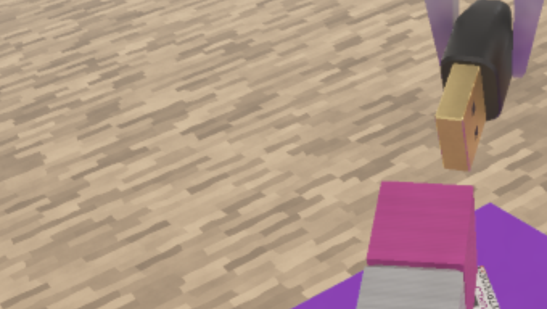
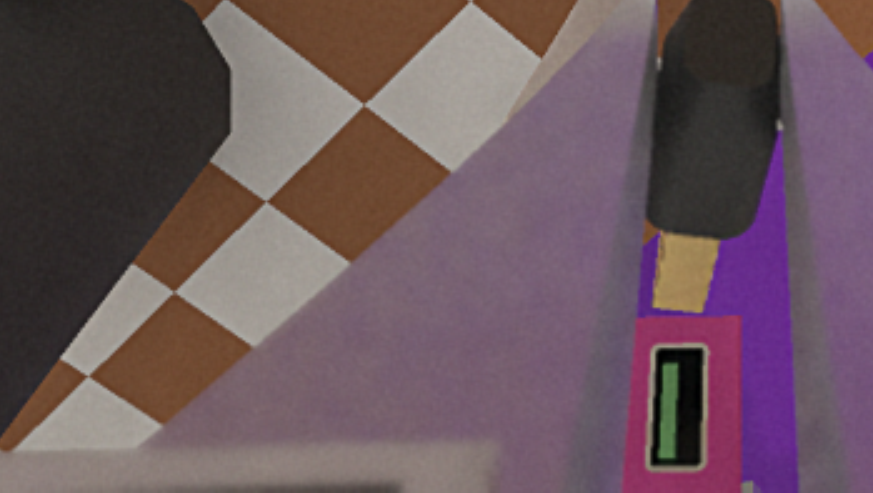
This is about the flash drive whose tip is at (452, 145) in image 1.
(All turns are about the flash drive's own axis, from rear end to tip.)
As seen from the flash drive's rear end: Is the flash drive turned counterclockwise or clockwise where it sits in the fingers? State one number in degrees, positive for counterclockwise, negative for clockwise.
-3.4
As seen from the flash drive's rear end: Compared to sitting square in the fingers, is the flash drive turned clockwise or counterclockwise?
Clockwise
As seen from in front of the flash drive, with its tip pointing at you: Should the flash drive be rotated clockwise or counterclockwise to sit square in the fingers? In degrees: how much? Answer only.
Clockwise, 3.4 degrees
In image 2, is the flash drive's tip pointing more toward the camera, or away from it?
Away
